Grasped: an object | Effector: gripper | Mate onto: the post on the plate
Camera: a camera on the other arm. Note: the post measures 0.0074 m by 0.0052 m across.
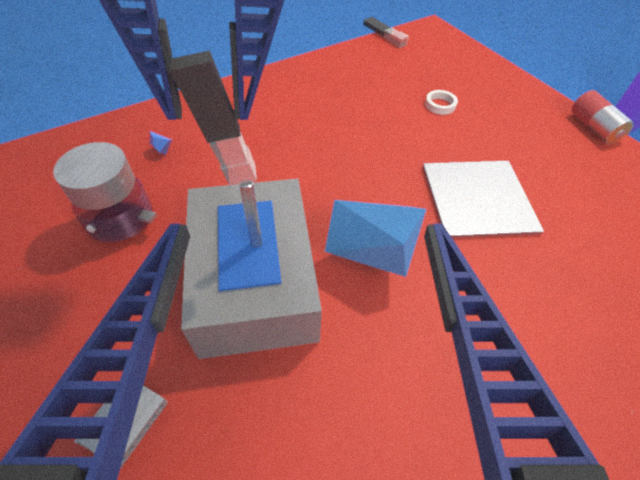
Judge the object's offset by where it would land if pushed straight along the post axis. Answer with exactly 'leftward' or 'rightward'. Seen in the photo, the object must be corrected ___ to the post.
rightward
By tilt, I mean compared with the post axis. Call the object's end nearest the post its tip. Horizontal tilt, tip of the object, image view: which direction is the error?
Right
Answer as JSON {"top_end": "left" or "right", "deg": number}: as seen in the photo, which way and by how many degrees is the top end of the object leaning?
{"top_end": "left", "deg": 10}
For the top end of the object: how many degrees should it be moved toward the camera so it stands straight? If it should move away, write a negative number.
-7°
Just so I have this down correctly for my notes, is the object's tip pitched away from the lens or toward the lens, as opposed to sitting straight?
Away
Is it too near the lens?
Yes
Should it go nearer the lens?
No
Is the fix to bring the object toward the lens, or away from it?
Away from the lens, 7.3 mm.
